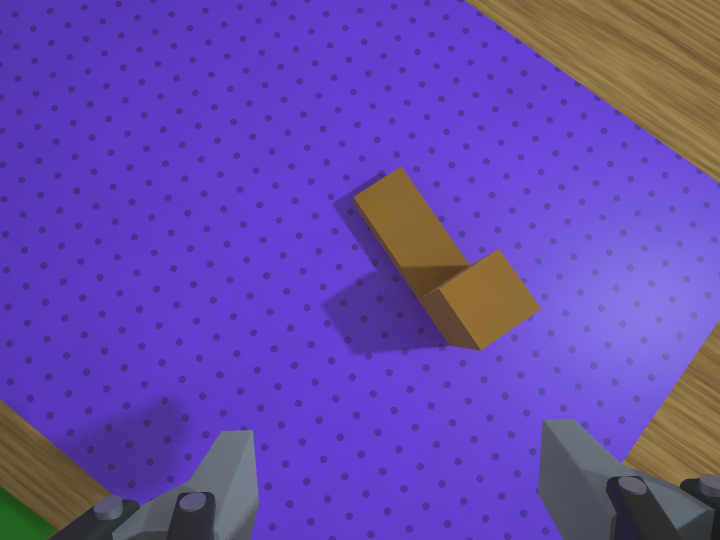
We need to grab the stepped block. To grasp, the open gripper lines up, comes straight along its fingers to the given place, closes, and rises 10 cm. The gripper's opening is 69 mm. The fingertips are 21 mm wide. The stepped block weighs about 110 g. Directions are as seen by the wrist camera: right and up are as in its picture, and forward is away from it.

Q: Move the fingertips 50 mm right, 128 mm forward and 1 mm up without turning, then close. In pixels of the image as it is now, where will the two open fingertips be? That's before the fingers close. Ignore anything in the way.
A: [408, 363] and [545, 359]

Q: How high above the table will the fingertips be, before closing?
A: 45 mm

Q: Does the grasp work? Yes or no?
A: No
